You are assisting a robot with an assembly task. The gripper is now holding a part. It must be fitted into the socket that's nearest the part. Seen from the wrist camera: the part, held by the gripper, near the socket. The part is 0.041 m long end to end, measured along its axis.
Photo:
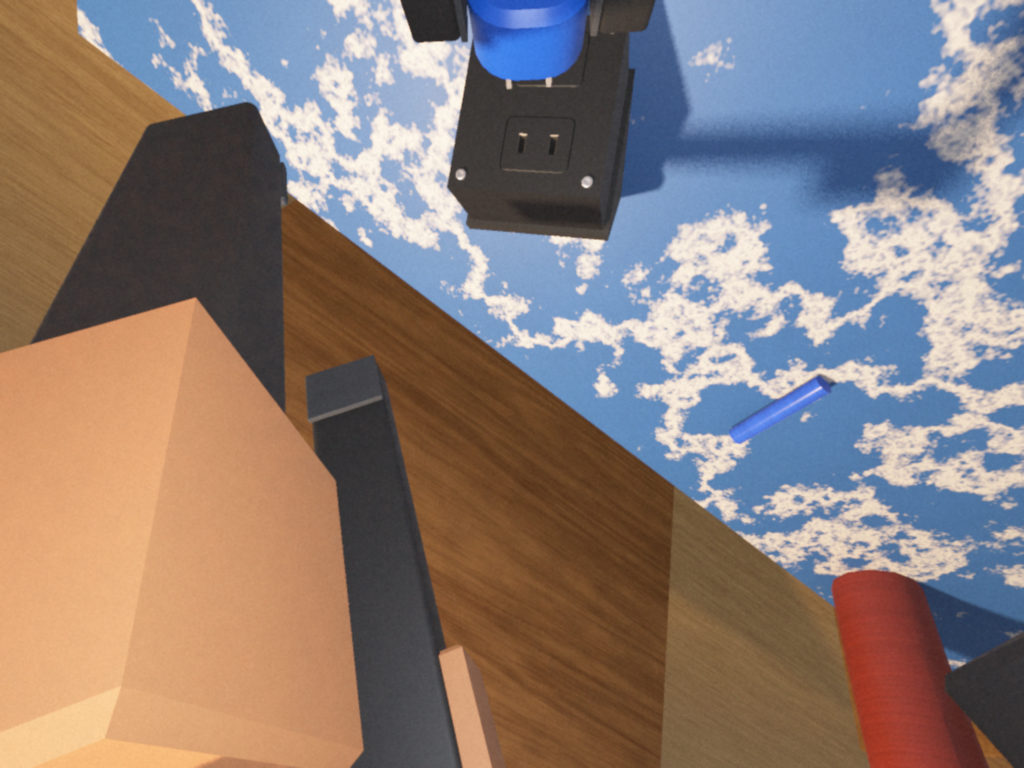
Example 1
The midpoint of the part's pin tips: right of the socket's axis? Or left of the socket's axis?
right
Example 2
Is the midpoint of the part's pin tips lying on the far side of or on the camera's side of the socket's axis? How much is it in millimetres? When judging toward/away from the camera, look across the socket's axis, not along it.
far side, 0.2 mm
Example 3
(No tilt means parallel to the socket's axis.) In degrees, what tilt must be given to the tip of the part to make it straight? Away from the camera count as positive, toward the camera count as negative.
-4.5°
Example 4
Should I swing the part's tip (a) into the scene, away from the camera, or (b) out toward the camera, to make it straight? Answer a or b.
b
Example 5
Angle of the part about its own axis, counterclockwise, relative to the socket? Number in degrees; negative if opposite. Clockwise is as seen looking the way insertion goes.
+10.8
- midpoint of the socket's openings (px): (536, 144)
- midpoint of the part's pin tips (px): (528, 78)
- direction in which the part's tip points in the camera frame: [0.04, 0.03, 1.00]
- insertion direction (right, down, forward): [0.22, 0.06, 0.97]
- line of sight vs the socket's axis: 31.3 deg
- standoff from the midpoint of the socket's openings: 35.8 mm
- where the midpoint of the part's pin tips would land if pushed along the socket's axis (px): (545, 140)
